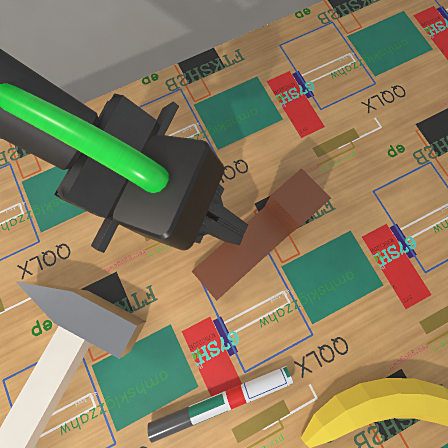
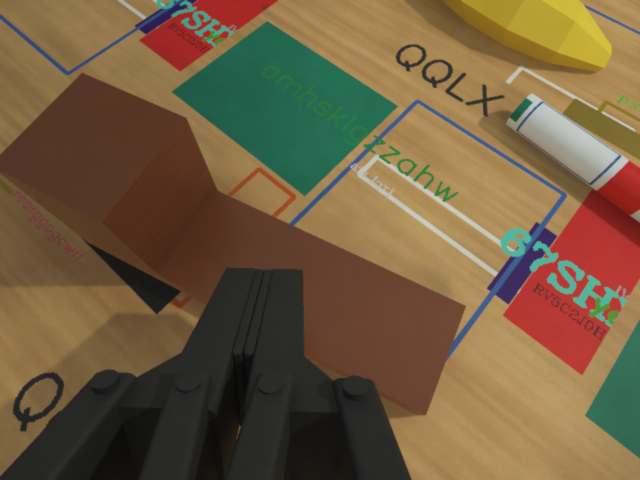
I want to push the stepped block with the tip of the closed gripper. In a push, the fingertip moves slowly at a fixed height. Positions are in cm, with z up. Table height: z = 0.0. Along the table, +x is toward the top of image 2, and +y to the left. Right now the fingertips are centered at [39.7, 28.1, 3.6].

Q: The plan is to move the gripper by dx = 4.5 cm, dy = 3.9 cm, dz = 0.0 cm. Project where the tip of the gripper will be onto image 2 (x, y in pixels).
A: [155, 170]

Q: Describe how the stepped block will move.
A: It slides along with almost no turn.

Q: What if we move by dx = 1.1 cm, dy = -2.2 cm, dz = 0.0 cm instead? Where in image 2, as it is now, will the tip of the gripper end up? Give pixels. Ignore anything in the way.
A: [341, 266]

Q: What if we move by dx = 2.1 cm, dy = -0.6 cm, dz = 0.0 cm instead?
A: [289, 236]
